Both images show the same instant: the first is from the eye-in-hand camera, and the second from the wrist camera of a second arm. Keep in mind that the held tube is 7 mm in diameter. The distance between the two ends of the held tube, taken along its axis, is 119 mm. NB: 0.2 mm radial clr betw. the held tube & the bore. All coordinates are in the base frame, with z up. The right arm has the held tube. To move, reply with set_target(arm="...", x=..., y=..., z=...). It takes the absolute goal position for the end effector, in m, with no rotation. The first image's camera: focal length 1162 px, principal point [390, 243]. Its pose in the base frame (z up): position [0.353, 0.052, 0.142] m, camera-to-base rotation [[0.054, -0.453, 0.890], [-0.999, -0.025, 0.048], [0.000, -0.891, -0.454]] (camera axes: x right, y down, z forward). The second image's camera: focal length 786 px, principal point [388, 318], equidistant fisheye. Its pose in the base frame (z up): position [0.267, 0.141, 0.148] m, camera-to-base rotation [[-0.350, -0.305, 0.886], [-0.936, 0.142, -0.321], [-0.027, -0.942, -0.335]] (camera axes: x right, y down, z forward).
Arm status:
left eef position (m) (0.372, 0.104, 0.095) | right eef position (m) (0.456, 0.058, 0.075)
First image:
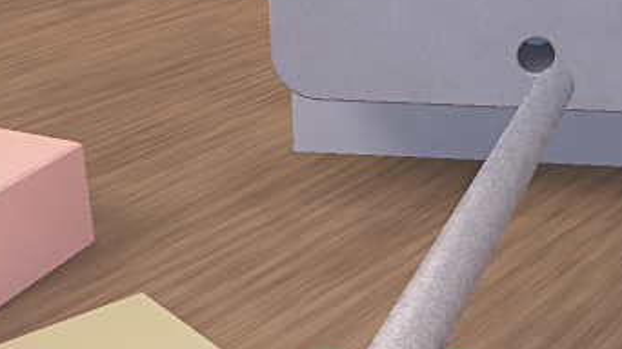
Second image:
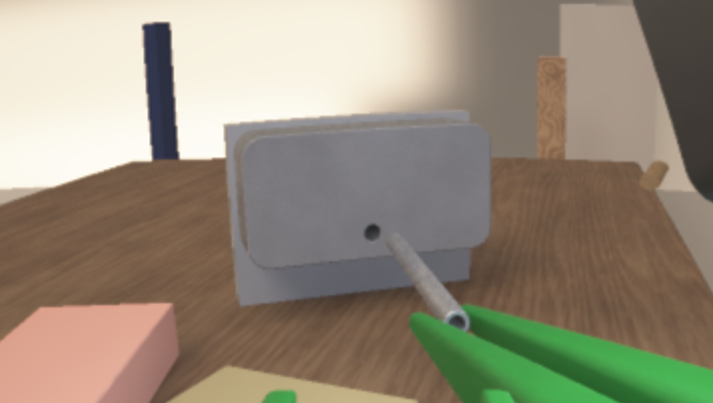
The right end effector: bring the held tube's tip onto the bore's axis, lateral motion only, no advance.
set_target(arm="right", x=0.456, y=0.062, z=0.074)
